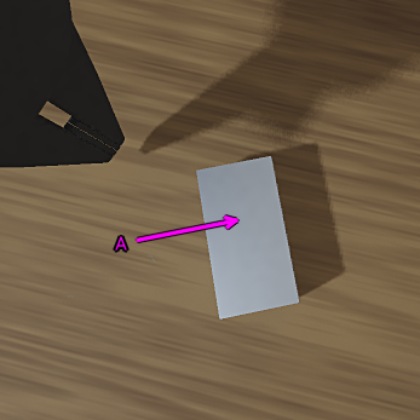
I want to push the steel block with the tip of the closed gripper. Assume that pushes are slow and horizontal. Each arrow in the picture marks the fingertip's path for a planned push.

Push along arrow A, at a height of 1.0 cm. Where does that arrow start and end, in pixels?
From (138, 240) to (236, 220)

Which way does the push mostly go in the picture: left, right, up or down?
right

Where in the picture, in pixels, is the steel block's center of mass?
(249, 235)

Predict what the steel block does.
It slides, and turns clockwise by about 25° (seen from above).
